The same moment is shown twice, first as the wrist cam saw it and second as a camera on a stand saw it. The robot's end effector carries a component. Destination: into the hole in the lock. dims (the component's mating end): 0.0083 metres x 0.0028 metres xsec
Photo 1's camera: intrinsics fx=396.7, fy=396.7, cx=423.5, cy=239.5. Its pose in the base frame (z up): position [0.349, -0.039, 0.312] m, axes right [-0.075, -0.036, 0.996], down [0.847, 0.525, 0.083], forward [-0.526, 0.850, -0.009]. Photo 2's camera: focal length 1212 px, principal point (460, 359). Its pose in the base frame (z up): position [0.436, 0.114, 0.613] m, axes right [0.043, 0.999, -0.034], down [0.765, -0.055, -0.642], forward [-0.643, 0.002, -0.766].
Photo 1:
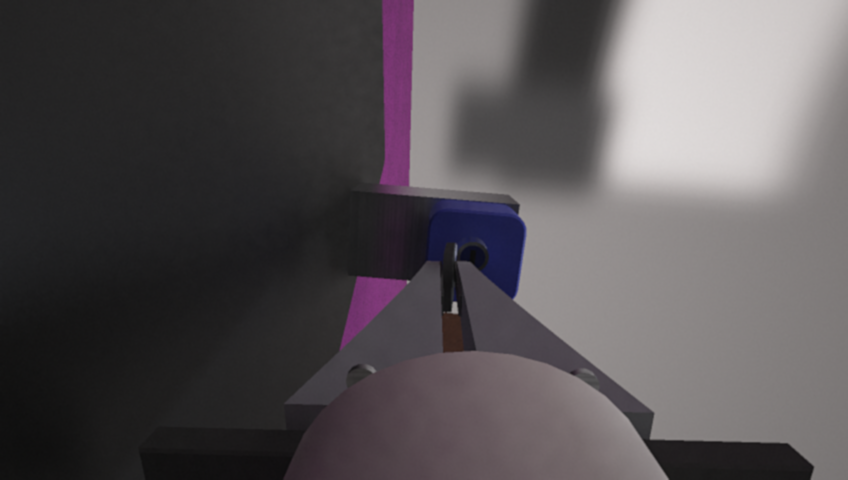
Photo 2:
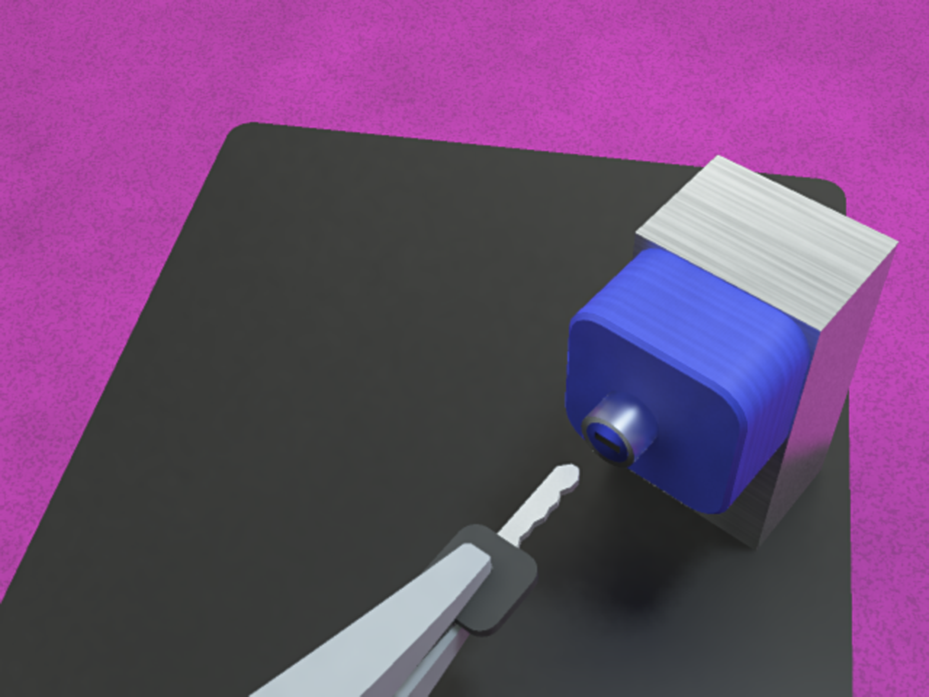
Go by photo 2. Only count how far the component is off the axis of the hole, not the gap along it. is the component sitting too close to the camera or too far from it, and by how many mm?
too far from the camera, 12.6 mm
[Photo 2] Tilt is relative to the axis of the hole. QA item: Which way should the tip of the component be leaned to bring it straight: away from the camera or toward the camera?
The tip should be leaned 5° away from the camera.
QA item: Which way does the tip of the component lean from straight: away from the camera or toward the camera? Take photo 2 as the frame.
The tip leans 5° toward the camera.
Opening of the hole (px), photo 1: (472, 257)
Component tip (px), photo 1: (454, 249)
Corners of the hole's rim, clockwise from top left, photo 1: (470, 249), (476, 250), (474, 265), (468, 264)
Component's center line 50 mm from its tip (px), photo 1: (448, 281)
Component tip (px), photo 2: (575, 468)
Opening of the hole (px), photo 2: (607, 442)
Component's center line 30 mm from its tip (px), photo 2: (509, 543)
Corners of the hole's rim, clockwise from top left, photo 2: (594, 430), (620, 447), (619, 453), (594, 437)
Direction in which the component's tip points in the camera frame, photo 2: [0.64, -0.65, 0.40]
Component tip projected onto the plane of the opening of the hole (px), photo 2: (588, 455)
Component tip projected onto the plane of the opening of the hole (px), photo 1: (453, 245)
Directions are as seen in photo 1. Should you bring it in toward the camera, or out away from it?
Out away from it
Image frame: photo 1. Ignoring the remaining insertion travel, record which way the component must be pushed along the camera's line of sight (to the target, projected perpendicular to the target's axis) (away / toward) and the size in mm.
Away, 9.0 mm
